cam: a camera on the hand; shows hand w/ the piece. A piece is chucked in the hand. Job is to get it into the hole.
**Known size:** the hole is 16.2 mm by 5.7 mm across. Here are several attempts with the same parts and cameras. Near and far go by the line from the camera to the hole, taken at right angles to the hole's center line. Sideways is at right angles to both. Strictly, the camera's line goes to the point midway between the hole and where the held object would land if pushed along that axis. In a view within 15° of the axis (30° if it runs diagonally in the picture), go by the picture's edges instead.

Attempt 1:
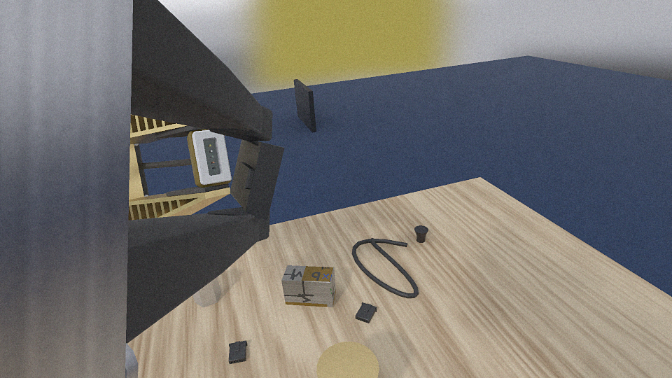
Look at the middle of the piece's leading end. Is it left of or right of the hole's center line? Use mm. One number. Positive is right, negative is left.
1.0
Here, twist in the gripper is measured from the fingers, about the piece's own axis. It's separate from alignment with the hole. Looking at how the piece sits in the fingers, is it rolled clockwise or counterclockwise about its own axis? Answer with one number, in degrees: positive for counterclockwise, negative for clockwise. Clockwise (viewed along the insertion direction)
-9
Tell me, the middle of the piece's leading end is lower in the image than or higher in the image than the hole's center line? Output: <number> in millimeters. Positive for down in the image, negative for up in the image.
6.3
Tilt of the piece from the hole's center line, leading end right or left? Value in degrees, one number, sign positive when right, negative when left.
-2
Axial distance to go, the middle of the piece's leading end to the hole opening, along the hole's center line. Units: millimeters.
Can't tell exactly from nearly end-on: about 54 to 72 mm. A look from the side would help.

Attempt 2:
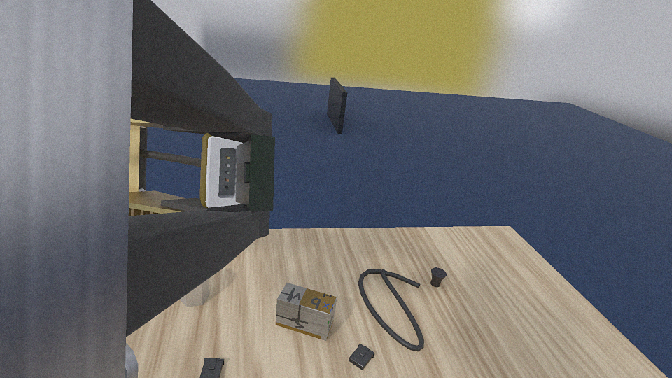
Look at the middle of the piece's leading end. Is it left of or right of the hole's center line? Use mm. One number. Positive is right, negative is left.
2.4
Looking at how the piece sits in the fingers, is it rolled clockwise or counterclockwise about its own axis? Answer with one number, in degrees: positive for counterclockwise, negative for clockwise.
0
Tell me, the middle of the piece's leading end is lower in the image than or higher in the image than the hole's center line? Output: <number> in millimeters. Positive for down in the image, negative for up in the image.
-1.3
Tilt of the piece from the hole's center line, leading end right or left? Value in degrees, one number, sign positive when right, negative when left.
-3
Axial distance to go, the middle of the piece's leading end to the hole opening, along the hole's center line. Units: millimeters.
Can't tell exactly from nearly end-on: about 11 to 25 mm. A look from the side would help.

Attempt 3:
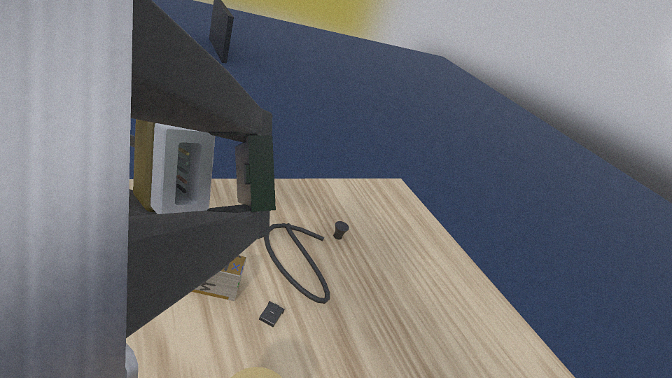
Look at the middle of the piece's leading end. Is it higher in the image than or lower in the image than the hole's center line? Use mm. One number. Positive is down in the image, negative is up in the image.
-7.9
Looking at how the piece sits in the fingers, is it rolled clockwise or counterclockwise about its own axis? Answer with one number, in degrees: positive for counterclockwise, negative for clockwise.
4
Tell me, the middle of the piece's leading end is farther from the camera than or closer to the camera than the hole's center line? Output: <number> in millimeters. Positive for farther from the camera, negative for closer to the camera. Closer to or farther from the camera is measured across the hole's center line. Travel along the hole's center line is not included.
12.0
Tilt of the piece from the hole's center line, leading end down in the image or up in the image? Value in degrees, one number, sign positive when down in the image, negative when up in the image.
4
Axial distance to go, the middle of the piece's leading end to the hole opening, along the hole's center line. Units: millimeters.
2.5 mm

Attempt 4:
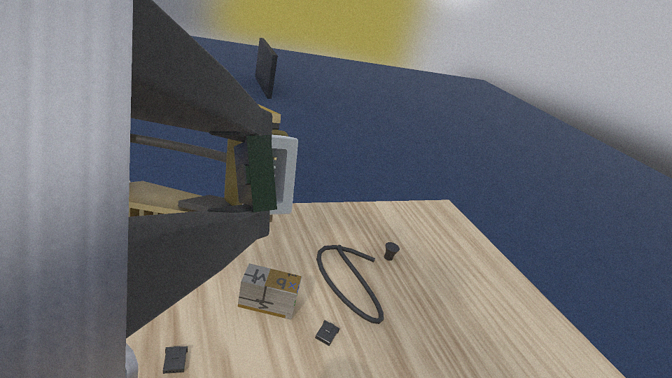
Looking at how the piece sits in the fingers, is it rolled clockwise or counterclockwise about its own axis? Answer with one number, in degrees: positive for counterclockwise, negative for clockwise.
7
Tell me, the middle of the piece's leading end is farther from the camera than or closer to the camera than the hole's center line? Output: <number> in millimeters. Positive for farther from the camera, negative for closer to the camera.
-9.5
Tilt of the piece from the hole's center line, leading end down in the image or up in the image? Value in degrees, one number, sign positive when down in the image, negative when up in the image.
5
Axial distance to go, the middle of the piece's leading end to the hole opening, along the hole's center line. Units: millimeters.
1.8 mm

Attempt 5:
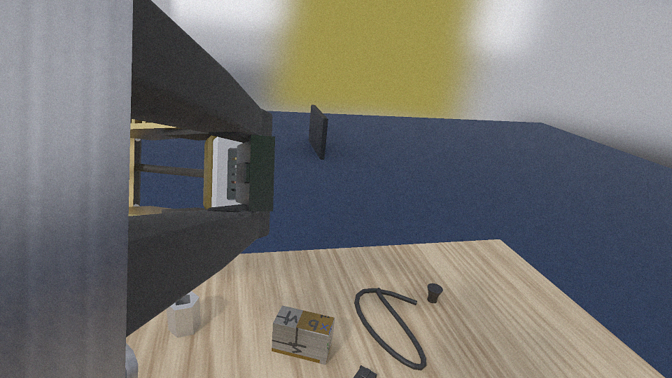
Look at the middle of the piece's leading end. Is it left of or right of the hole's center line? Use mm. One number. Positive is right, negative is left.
-0.3
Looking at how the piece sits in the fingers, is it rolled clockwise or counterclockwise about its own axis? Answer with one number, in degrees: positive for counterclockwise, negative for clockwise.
0
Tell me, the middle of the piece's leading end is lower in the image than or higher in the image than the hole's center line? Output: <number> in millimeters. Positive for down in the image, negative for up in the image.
0.0
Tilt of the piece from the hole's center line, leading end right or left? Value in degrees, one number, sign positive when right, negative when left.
0
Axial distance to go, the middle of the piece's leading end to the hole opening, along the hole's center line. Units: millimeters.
Can't tell exactly from nearly end-on: about 5 to 18 mm. A look from the side would help.

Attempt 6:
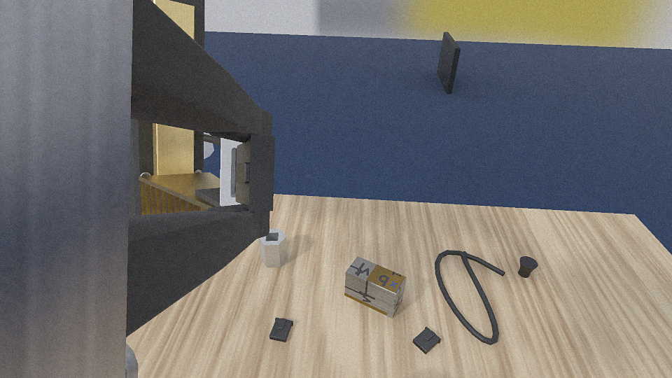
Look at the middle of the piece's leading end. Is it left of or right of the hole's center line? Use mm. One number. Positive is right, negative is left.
4.5
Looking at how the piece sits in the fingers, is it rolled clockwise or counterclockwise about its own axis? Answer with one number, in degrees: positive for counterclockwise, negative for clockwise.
0
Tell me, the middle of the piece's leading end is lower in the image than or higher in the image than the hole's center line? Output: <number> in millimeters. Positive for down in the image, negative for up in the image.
-3.2
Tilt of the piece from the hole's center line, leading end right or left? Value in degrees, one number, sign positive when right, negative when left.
-19
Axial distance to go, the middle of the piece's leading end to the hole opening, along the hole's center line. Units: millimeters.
Can't tell exactly from nearly end-on: about 8 to 21 mm. A look from the side would help.

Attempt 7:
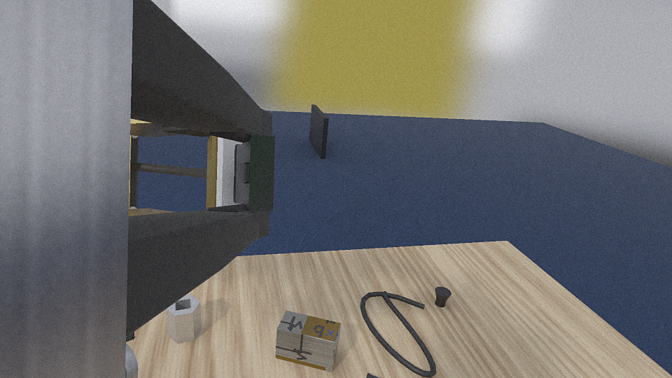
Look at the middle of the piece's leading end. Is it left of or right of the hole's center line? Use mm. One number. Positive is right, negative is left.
0.0
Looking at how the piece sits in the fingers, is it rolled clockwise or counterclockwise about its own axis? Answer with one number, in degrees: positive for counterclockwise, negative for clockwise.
0
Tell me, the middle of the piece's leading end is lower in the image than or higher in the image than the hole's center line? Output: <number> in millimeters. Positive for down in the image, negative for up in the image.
0.0
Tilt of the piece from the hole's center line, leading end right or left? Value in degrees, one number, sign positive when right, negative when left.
0
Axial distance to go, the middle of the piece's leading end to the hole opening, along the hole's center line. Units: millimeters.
Can't tell exactly from nearly end-on: about 0 to 4 mm. A look from the side would help.

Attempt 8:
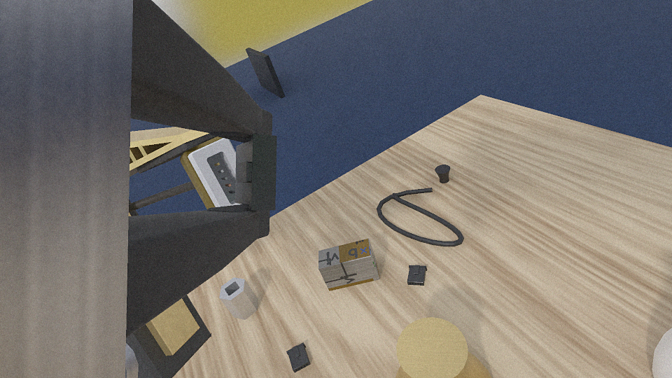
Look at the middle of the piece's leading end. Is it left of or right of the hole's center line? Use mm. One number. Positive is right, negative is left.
1.7
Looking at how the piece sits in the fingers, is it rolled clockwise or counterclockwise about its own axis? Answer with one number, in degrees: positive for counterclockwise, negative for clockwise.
0
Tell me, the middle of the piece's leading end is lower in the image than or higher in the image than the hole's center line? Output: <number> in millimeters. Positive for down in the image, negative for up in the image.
-0.7
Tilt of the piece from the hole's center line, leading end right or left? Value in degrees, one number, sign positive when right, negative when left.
0
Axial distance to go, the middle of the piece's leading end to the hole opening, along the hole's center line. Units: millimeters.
Can't tell exactly from nearly end-on: about 7 to 20 mm. A look from the side would help.
